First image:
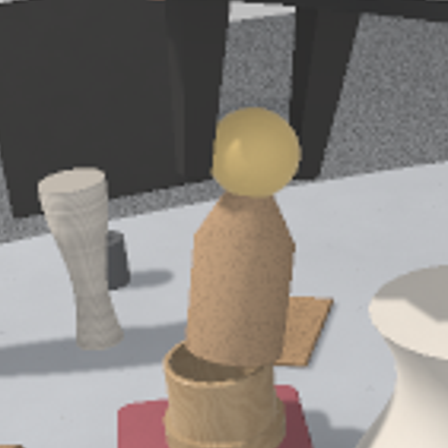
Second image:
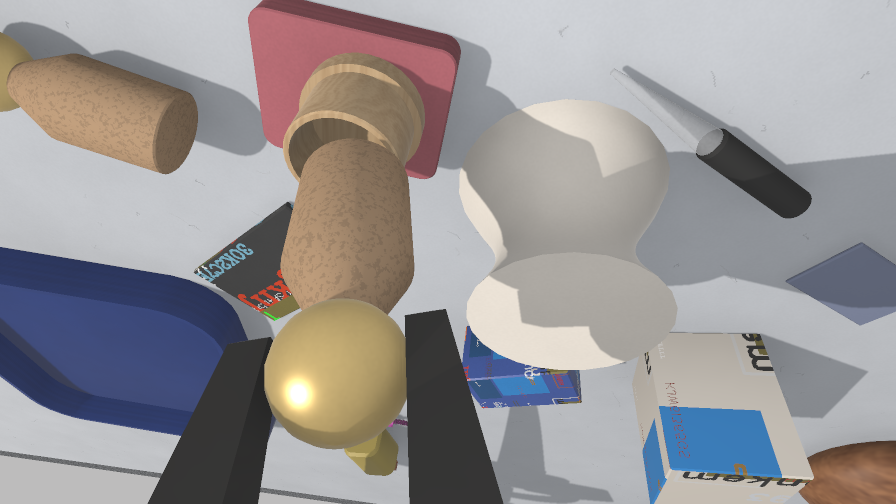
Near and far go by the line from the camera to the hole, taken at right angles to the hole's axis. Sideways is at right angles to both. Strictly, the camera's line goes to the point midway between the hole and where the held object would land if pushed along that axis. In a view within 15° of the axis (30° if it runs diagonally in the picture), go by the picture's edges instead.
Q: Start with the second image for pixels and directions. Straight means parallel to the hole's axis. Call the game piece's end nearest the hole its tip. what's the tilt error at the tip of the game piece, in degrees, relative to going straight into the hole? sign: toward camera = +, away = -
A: -11°
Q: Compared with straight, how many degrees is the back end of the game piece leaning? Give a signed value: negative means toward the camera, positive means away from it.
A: -11°
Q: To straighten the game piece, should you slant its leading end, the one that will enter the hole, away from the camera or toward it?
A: toward
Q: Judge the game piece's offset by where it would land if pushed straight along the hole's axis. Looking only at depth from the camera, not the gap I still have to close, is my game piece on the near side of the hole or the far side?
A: It's on the far side.
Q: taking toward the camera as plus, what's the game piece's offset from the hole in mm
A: -1.2 mm
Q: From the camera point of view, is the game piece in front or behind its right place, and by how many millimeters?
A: Behind, 1.2 mm
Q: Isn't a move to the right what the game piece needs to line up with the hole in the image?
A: No
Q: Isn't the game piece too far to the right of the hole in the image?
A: Yes
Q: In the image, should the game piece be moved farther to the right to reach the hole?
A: No
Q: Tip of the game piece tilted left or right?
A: Left
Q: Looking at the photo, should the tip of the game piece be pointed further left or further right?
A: It should be pointed further right.
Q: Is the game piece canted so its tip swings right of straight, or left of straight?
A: Left
